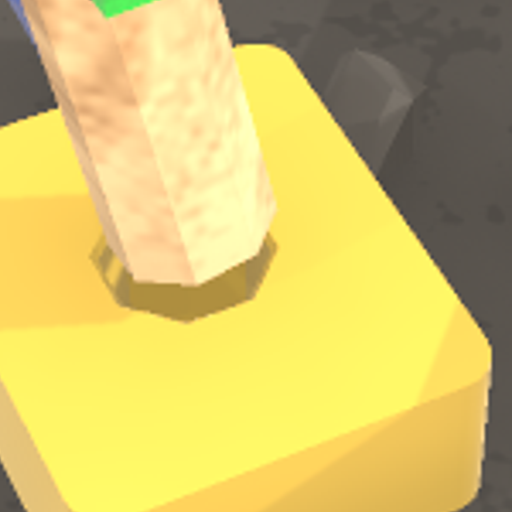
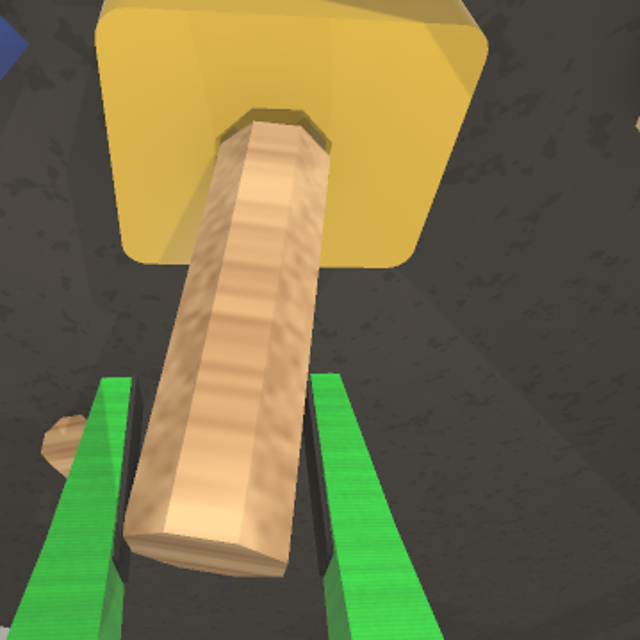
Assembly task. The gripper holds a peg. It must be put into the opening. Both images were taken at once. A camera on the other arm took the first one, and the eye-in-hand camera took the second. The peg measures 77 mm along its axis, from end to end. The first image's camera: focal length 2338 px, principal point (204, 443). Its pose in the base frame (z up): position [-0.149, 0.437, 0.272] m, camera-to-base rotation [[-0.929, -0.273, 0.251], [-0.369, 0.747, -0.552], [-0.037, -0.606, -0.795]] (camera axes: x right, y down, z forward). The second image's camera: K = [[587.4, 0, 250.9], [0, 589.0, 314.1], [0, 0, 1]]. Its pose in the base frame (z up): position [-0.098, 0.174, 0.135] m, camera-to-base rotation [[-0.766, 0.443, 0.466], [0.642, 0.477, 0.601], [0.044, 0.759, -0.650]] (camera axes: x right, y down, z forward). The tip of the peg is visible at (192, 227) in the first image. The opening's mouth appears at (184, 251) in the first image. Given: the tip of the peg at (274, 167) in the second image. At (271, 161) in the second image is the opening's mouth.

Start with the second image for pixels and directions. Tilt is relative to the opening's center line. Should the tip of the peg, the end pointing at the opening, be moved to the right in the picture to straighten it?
No
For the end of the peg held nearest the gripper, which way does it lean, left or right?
left
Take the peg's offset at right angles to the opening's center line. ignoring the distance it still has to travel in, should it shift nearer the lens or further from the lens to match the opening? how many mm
further from the lens, 1.5 mm
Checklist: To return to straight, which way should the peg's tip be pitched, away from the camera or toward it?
The tip should be pitched 6° away from the camera.
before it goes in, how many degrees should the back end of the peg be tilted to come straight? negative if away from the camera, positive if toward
+6°
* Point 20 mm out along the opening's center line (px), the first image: (177, 150)
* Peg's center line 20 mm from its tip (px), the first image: (156, 115)
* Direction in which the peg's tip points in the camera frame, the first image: [0.23, 0.67, 0.70]
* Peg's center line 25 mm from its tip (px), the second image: (257, 261)
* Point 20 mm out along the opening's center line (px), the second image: (278, 222)
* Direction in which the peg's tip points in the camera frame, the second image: [0.14, -0.83, 0.55]
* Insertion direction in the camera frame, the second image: [-0.04, -0.76, 0.65]
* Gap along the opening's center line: 4.3 mm
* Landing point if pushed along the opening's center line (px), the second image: (272, 155)
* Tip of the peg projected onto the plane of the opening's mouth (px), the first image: (193, 248)
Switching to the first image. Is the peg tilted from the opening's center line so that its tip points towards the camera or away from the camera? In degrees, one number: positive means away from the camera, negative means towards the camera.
-7
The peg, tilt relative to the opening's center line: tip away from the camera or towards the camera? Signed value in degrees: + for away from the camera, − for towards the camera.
-7
